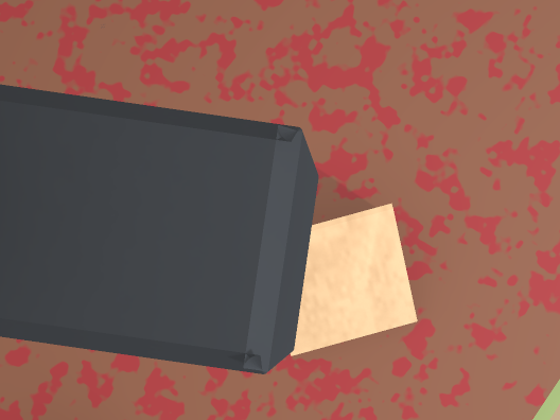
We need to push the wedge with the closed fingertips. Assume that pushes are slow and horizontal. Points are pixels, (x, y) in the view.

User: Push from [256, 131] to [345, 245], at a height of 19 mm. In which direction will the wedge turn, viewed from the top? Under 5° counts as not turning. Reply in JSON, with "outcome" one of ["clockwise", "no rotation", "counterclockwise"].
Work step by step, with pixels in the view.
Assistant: In the view, it goes mostly down.
The center of mass is at [334, 269].
The push's line passes right of the center of mass.
Pushing down, right of the center of mass, turns it clockwise.
Answer: {"outcome": "clockwise"}
